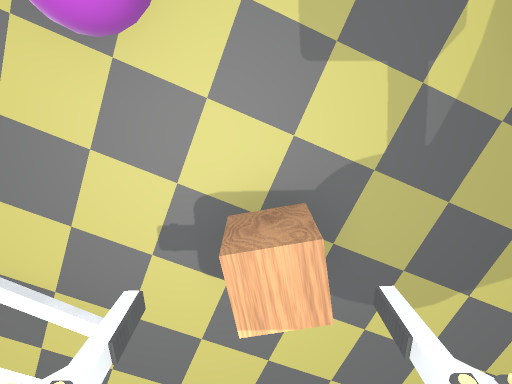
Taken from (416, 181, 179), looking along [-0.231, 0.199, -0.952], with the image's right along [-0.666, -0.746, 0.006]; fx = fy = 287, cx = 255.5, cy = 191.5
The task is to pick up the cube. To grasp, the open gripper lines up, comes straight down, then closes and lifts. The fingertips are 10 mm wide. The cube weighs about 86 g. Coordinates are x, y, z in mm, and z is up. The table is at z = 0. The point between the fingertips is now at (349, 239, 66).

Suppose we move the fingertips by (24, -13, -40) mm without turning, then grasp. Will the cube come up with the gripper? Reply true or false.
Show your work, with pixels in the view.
Open fingertips: (152, 214) and (340, 211)
Their height above the table: 26 mm
Way in: clear.
The fingers overlap it by 27 mm from their tips.
They meet a corner or a slope.
That's too steep for friction to hold.
Answer: false

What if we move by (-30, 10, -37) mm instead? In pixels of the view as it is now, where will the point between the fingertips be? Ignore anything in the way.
(278, 298)

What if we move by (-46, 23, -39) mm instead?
(278, 322)

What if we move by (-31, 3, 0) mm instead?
(296, 339)

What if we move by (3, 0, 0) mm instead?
(255, 293)

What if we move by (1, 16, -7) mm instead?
(233, 305)
